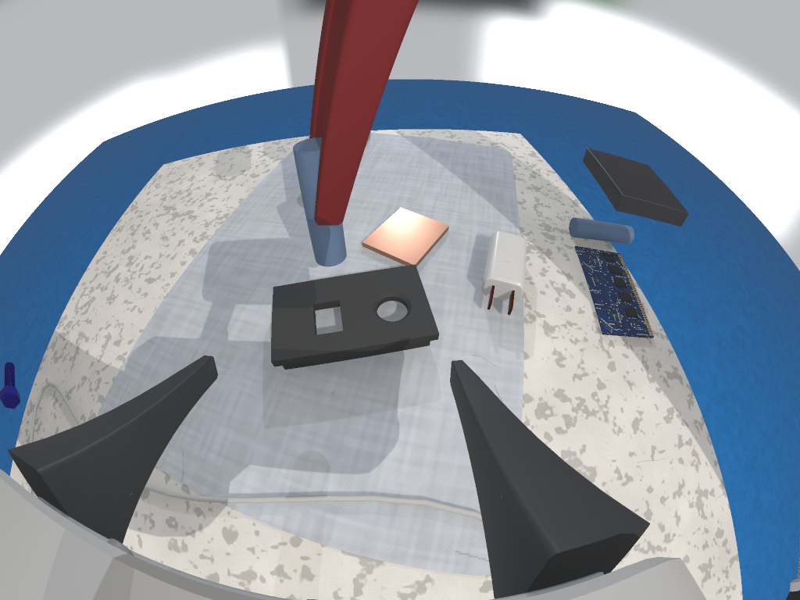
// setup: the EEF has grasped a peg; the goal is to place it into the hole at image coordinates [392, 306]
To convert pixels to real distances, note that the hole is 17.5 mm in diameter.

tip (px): (330, 255)
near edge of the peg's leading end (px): (330, 266)
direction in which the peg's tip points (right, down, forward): [0.00, 0.67, 0.75]
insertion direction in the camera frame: [-0.01, 0.63, 0.78]
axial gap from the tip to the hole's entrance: 28 mm
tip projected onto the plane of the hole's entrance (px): (337, 291)
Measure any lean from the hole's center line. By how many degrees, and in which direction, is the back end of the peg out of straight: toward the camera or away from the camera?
3°, away from the camera
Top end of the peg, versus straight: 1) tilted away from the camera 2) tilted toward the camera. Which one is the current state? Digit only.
1
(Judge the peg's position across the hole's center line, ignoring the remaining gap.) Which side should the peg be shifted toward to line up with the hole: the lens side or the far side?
the lens side
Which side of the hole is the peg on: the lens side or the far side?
the far side
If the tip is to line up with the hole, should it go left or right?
right
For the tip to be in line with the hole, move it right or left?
right
